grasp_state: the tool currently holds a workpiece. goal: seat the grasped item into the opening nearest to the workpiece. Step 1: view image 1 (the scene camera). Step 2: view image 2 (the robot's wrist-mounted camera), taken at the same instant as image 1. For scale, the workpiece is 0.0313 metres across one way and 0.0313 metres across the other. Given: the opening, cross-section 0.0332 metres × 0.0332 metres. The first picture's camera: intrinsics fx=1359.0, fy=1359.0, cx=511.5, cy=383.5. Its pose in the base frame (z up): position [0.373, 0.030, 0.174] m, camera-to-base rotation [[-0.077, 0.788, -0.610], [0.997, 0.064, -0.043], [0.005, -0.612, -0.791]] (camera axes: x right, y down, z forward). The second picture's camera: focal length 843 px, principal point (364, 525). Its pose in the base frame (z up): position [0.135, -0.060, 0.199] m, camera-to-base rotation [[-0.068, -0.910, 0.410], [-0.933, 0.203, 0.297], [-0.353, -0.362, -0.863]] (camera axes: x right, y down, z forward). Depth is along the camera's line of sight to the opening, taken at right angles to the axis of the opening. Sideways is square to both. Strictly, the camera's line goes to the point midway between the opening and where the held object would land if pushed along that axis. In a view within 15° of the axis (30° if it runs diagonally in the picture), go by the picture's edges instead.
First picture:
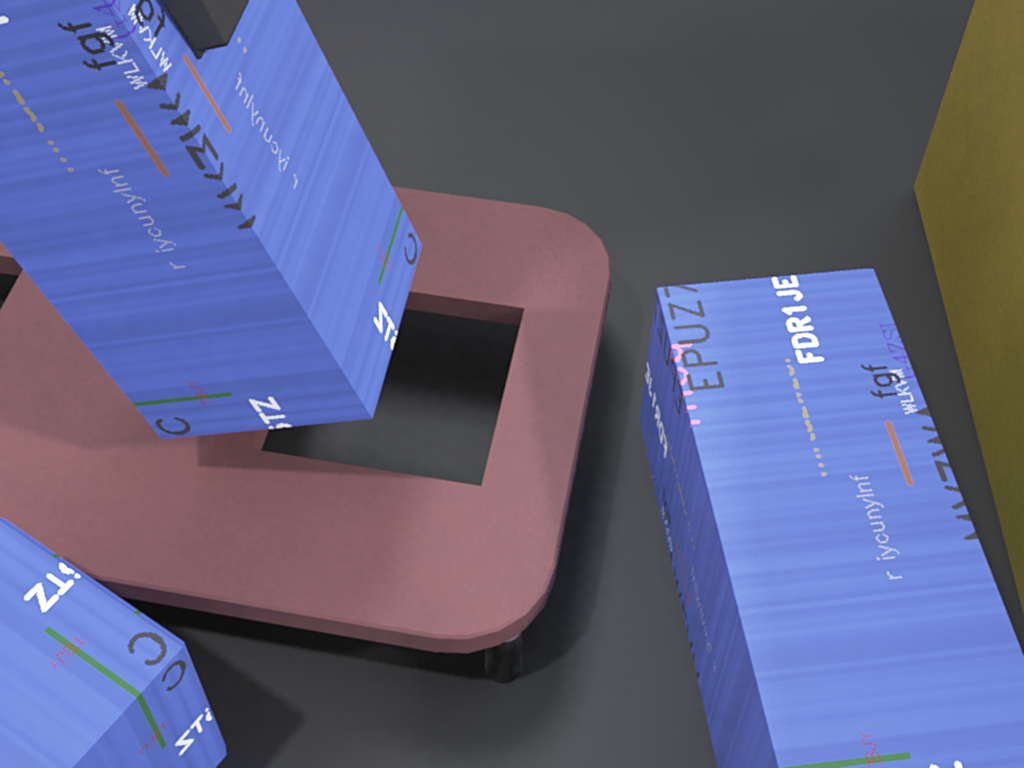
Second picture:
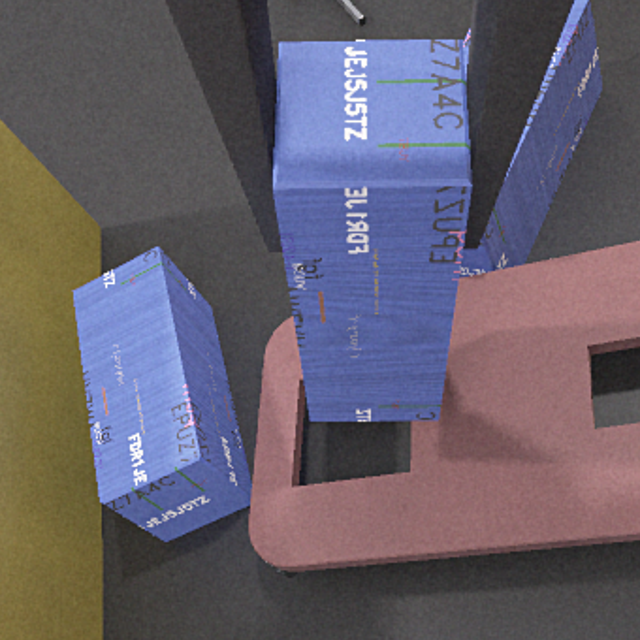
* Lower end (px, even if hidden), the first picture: (297, 343)
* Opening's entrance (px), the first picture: (393, 375)
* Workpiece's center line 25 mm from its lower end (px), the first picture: (210, 209)
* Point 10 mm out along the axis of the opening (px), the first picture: (388, 331)
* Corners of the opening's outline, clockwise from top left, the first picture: (315, 277), (524, 308), (481, 486), (250, 448)
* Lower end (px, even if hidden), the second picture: (373, 367)
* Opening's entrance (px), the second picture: (352, 423)
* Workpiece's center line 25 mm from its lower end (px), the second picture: (373, 307)
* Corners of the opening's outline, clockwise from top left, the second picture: (299, 379), (412, 359), (410, 471), (291, 487)
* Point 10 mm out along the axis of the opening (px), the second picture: (337, 404)
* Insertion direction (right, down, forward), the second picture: [0.35, 0.36, 0.86]
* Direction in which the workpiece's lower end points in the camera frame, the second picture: [0.02, 0.35, 0.94]
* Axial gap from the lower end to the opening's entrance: 13 mm
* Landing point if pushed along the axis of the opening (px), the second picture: (391, 393)
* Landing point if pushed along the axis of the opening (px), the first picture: (308, 402)
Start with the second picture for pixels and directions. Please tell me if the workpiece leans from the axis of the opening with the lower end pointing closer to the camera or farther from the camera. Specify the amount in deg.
12 degrees farther
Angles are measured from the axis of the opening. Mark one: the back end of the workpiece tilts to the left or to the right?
right
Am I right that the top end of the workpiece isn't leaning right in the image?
No
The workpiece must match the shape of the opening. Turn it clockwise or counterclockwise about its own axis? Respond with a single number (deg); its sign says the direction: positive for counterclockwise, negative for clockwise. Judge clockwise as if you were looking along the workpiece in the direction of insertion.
-2
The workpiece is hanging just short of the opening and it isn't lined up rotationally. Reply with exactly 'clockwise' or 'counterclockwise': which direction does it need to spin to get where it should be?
clockwise
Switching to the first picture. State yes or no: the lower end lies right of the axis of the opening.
No
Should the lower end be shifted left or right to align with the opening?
Right
